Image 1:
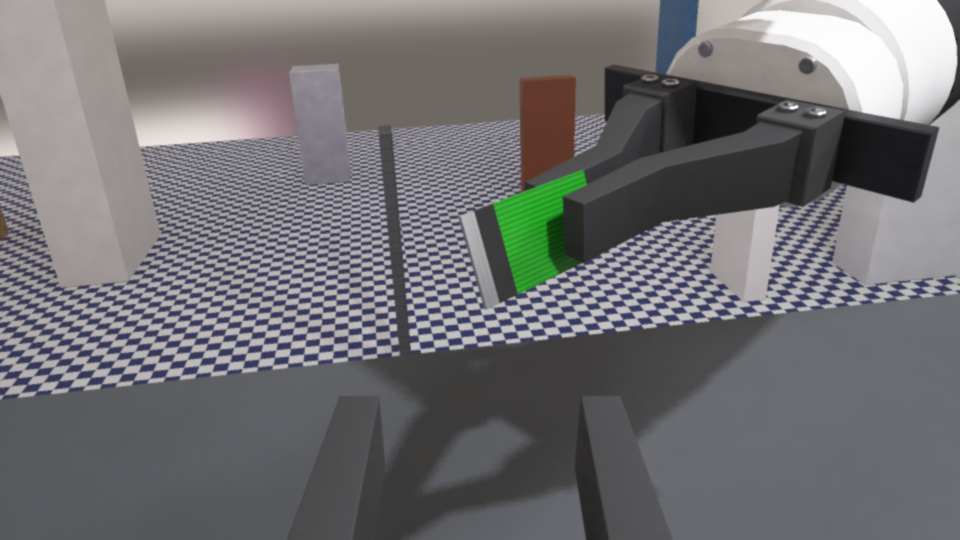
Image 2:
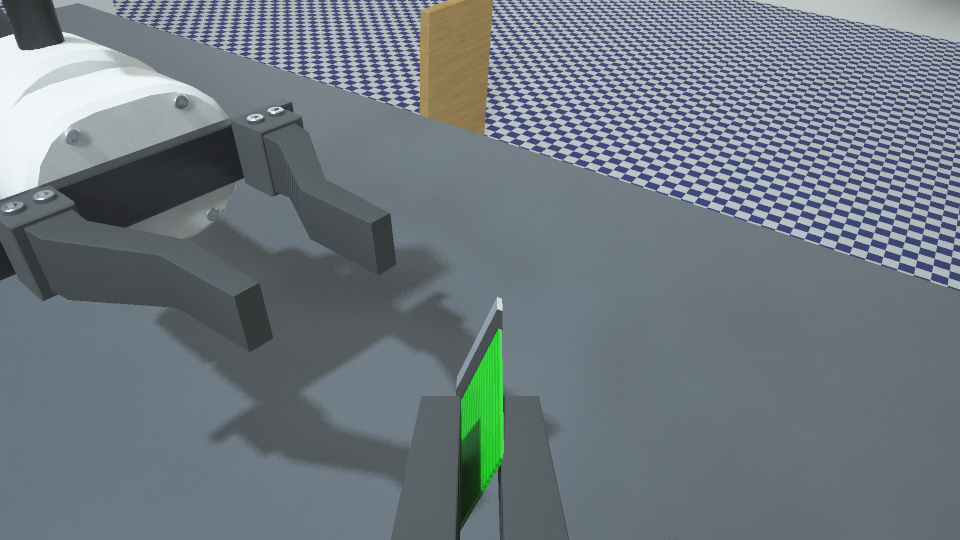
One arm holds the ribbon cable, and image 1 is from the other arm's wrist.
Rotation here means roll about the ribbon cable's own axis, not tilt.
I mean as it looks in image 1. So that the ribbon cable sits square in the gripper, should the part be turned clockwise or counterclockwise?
clockwise
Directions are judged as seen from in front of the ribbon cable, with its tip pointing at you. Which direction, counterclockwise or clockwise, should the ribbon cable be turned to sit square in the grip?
clockwise
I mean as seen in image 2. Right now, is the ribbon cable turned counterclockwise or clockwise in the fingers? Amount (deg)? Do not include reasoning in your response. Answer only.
21° clockwise
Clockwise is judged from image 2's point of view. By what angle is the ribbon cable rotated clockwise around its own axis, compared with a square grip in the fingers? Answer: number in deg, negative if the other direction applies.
21
